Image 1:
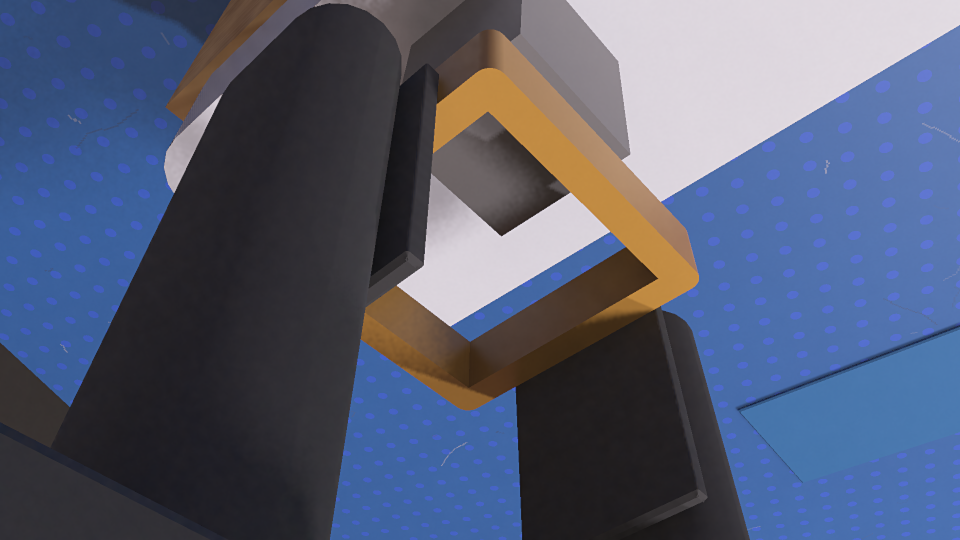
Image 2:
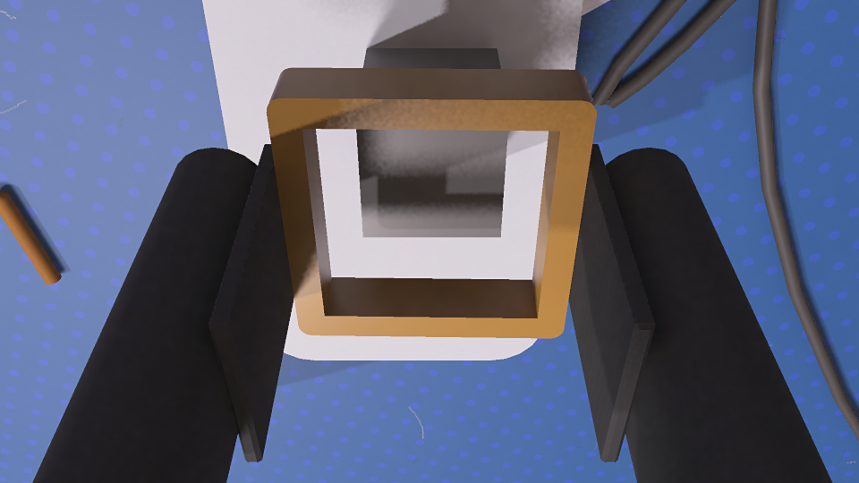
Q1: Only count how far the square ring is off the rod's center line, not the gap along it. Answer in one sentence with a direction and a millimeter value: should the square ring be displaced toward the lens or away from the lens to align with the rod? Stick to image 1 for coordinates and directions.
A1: It should be displaced 3.3 mm toward the lens.
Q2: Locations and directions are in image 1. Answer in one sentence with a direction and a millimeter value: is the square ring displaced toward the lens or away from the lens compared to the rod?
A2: It is displaced 3.3 mm away from the lens.
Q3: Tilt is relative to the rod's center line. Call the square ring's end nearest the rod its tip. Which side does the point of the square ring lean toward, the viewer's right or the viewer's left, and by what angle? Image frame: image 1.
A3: The viewer's left, 2°
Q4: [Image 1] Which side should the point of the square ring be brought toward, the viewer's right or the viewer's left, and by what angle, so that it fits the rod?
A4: The viewer's right, 2°
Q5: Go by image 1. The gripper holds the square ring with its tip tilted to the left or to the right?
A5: The tip is tilted to the left.
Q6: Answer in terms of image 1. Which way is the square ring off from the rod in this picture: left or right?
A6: left
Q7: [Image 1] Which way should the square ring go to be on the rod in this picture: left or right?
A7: right
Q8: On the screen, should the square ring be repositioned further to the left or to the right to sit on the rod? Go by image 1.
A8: It should be repositioned further to the right.
